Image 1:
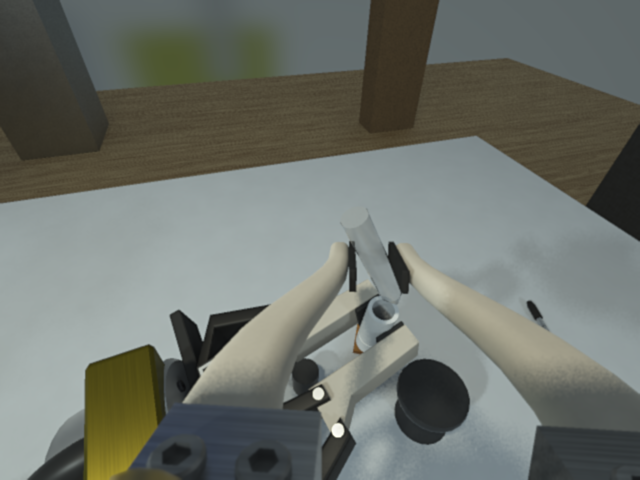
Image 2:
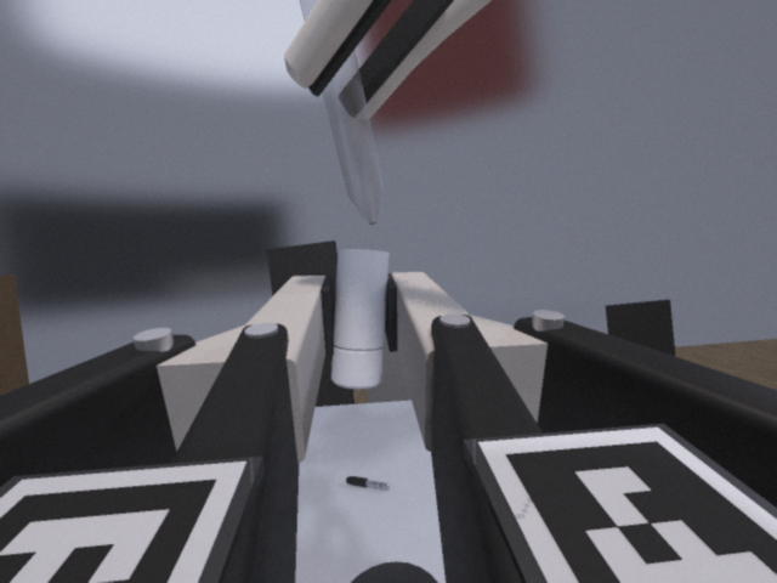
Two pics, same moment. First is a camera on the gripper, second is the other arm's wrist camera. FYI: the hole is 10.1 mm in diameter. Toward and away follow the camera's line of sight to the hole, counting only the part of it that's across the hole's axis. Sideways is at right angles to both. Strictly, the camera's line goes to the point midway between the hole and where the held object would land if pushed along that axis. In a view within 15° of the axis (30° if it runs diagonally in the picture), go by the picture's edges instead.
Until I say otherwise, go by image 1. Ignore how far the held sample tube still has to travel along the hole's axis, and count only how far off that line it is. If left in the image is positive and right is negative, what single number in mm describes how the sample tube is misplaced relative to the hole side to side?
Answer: -3.3 mm

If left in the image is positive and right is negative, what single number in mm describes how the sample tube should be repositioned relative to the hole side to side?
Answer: +3.3 mm

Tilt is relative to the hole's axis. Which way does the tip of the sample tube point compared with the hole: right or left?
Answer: Right
